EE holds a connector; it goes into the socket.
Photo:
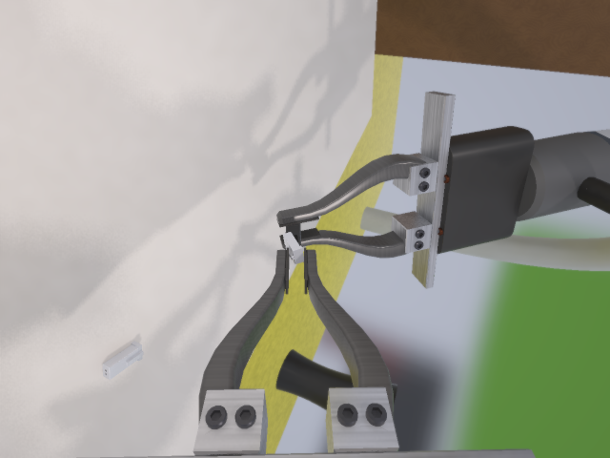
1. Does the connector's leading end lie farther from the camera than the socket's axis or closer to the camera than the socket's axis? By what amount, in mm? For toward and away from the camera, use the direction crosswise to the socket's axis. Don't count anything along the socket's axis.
Closer, 2.5 mm

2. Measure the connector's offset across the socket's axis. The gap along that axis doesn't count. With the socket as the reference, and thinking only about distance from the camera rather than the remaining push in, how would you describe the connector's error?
Closer to the camera than the target

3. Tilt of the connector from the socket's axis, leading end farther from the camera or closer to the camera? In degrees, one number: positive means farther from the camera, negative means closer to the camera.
-2

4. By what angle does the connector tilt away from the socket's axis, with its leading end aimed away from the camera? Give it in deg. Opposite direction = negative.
-2

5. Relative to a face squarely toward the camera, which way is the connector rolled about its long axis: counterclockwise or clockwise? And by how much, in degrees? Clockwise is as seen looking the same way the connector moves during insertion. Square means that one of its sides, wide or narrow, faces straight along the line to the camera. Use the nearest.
Clockwise, 17°

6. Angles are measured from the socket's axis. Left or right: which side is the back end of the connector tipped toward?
Right

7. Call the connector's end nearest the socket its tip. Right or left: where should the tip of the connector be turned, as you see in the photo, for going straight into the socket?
right

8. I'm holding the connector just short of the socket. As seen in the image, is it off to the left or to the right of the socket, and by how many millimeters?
To the left, 3.2 mm

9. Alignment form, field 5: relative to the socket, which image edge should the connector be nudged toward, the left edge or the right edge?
Right edge

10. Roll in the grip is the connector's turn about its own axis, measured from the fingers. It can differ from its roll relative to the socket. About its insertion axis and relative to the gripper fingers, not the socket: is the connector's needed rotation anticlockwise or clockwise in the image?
clockwise

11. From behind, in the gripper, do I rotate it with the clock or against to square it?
with

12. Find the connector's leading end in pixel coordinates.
[287, 237]

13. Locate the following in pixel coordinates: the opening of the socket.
[293, 241]

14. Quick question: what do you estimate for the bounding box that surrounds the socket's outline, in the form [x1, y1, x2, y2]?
[288, 234, 298, 247]

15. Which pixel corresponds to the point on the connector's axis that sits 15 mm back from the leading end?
[297, 253]

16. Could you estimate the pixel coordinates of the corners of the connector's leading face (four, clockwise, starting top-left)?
[282, 233], [290, 231], [292, 241], [284, 244]

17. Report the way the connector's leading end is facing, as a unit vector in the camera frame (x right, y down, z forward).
[-0.36, -0.50, 0.79]

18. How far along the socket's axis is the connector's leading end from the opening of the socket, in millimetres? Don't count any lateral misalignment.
1.1 mm

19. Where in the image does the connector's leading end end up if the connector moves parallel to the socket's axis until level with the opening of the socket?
[287, 236]
